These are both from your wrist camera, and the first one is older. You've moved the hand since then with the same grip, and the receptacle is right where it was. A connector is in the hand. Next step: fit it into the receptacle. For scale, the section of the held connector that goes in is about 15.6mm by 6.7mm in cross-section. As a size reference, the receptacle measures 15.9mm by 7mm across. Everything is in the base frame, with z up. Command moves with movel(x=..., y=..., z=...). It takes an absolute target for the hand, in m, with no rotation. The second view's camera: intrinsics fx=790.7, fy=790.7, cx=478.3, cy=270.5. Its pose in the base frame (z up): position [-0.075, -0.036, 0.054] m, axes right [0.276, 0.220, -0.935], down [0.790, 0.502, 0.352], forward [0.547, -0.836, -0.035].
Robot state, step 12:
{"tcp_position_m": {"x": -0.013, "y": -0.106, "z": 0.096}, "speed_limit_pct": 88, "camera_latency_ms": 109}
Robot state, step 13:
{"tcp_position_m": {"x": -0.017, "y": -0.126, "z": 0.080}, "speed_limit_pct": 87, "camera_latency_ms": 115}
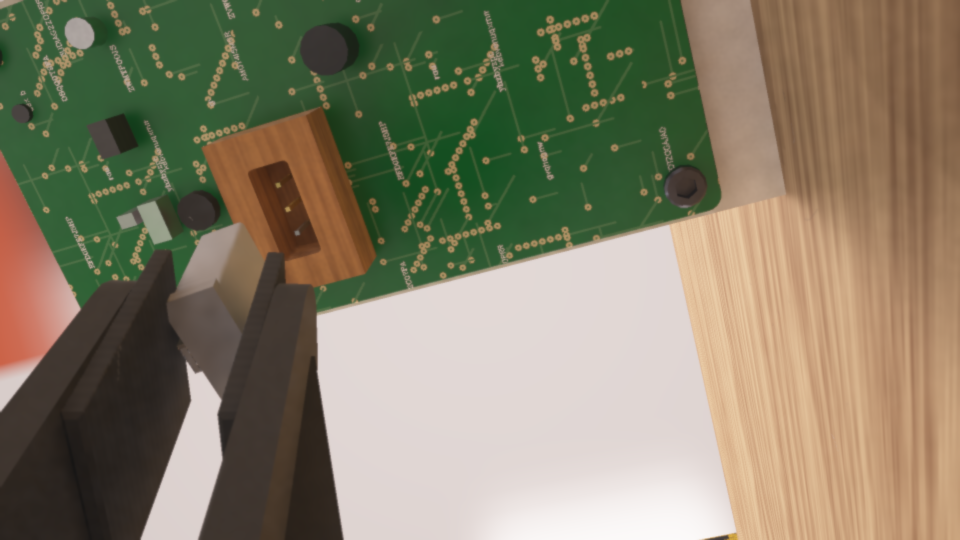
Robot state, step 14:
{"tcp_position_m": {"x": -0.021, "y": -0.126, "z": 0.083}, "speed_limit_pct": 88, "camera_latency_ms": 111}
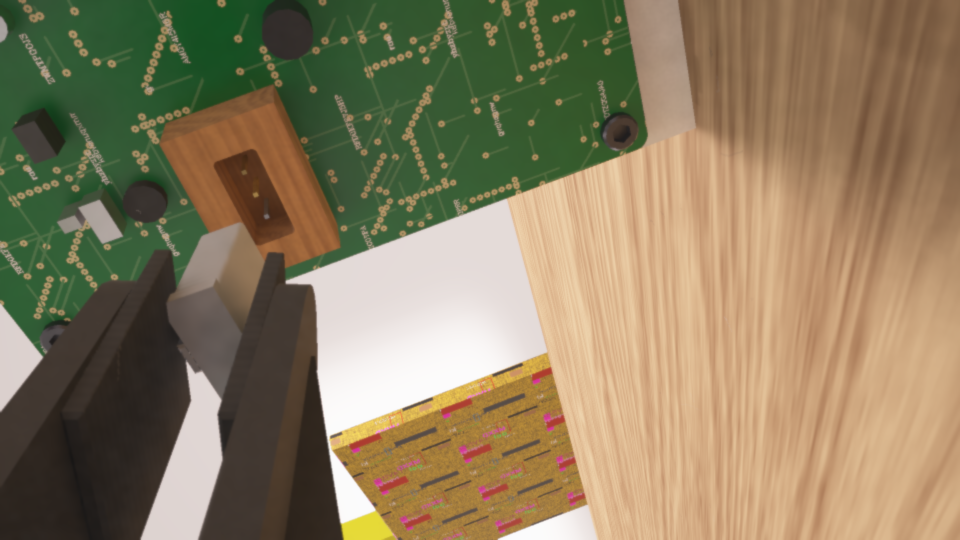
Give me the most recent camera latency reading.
111 ms
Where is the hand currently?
{"x": -0.021, "y": -0.126, "z": 0.083}
